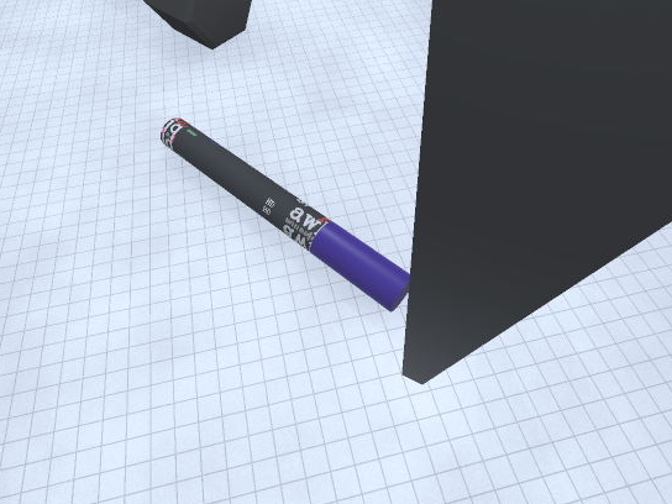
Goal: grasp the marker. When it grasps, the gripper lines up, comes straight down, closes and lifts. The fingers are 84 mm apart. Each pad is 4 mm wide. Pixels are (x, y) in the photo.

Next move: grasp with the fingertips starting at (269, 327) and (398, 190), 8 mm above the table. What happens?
It's held firmly, and lifts cleanly.
